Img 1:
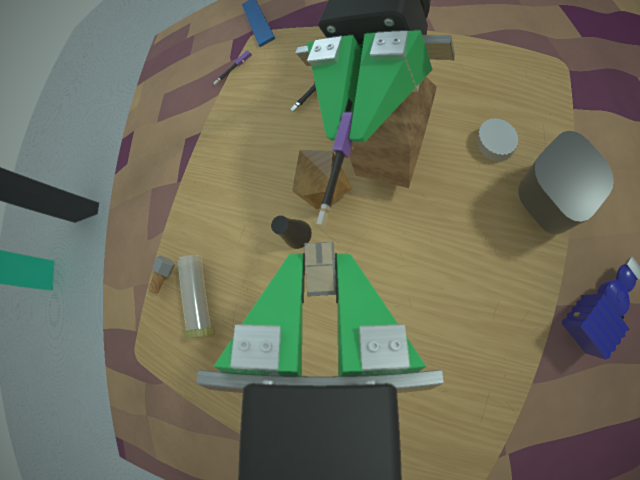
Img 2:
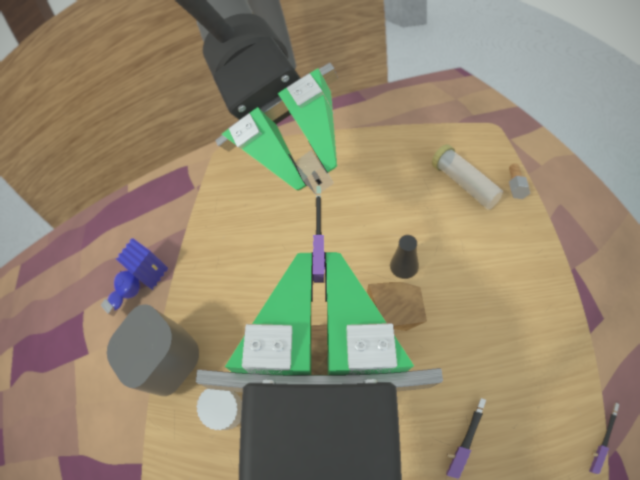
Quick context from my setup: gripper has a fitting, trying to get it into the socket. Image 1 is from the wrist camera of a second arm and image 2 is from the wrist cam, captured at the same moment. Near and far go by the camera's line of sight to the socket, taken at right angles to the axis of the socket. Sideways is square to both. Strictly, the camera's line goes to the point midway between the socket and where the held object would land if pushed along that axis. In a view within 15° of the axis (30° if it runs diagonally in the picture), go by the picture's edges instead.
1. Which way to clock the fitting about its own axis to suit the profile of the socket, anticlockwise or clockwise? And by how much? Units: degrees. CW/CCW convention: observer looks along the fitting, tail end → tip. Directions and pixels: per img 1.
Can't tell exactly from this view: somewhere between 5° clockwise and 38° anticlockwise. A closer look or another angle would help.
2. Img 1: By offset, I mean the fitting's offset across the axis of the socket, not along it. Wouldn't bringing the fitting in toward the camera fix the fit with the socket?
No
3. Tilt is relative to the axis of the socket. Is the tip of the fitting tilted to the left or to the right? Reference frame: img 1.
The tip is tilted to the left.
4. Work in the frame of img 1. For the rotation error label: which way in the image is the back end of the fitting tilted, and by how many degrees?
Right, 19°
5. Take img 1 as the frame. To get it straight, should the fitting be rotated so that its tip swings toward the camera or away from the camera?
Away from the camera
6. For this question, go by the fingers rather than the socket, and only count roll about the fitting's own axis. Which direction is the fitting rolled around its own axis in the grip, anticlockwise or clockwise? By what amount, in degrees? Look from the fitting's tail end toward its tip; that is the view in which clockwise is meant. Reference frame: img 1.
Unclear from this view: probably between 17° clockwise and 26° anticlockwise. A closer look or another angle would help.
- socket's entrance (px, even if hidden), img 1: (318, 242)
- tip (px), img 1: (320, 224)
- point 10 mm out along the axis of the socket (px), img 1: (317, 221)
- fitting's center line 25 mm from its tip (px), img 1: (334, 175)
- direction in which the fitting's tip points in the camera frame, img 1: [-0.27, 0.96, -0.06]
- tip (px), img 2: (318, 188)
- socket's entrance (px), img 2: (318, 181)
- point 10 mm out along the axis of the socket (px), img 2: (323, 190)
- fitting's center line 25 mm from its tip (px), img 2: (318, 222)
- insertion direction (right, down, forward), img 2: [-0.27, -0.66, 0.70]
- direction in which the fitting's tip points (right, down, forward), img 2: [-0.01, -0.81, 0.59]
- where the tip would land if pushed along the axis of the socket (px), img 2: (314, 180)
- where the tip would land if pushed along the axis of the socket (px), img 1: (321, 242)
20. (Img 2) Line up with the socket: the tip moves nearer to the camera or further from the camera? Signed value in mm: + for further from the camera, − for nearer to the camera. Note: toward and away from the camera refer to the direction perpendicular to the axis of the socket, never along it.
1.9
